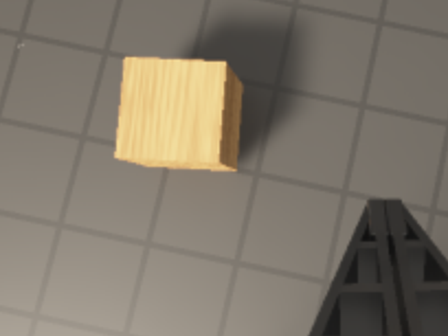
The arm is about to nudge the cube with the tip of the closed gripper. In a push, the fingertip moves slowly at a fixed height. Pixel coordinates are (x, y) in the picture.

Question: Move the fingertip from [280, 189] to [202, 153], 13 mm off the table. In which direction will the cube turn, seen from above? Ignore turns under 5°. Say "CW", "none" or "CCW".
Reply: CW
